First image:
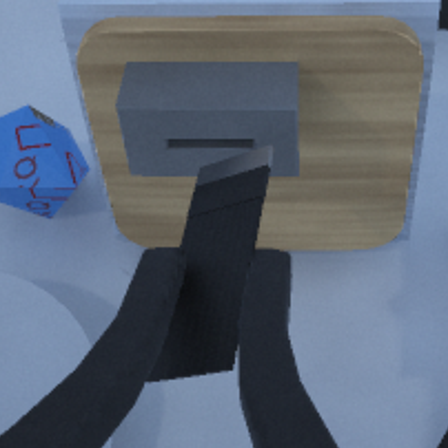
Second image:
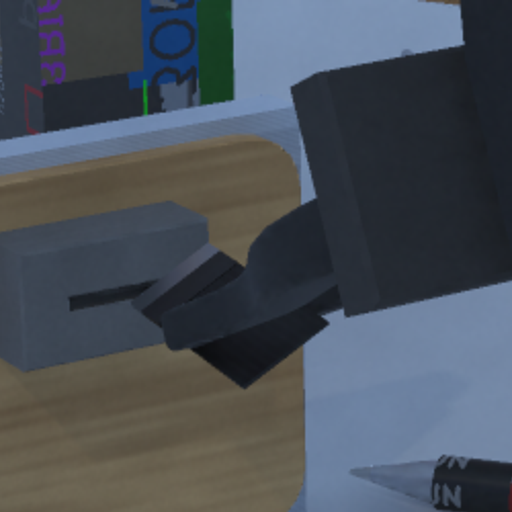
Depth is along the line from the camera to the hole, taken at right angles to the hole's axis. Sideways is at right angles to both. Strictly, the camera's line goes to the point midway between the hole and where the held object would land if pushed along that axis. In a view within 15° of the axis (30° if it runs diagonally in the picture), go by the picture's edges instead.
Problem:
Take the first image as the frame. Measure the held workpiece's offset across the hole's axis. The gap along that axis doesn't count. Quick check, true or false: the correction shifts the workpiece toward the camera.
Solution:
False
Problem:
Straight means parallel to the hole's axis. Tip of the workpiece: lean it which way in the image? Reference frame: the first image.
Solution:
Left
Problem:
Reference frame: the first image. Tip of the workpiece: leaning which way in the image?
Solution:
Right
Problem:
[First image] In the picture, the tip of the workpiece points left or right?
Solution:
right
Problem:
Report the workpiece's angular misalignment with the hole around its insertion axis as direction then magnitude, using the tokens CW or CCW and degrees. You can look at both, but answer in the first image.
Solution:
CCW 30
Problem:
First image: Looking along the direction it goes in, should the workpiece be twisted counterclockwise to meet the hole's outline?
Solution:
No.
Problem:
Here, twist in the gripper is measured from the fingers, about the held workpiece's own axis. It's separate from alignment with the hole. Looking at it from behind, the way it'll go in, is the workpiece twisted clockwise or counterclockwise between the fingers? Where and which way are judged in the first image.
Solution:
counterclockwise
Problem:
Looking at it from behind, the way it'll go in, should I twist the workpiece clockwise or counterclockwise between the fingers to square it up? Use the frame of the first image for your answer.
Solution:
clockwise
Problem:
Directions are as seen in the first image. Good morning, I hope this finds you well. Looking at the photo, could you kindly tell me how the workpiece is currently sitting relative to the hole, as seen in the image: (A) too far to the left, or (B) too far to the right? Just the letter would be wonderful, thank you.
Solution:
B
